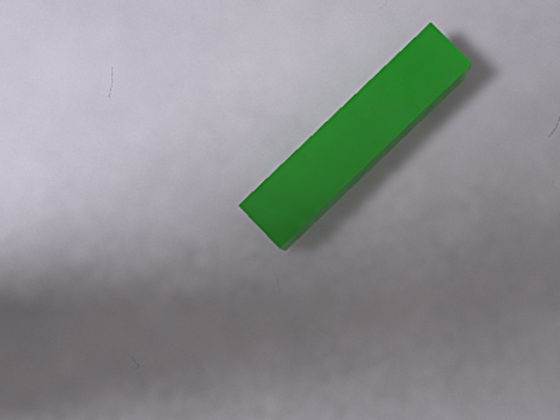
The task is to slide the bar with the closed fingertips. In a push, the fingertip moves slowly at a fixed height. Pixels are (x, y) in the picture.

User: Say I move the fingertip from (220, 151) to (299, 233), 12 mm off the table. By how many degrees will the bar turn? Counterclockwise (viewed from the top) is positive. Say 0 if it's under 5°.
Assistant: 26
